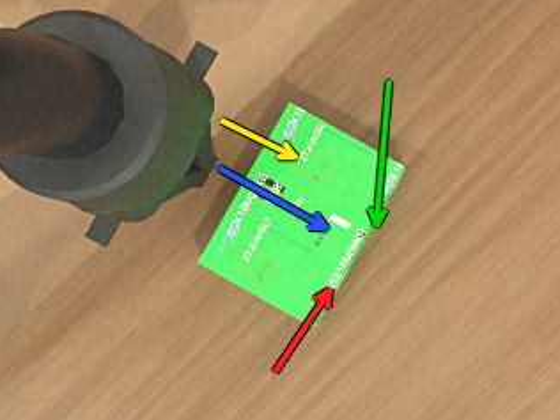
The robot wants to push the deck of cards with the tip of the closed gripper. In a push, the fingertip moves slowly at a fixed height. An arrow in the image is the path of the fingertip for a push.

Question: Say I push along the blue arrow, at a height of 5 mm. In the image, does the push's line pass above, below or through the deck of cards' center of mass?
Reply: Through it

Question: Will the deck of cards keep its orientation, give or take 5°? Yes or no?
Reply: Yes
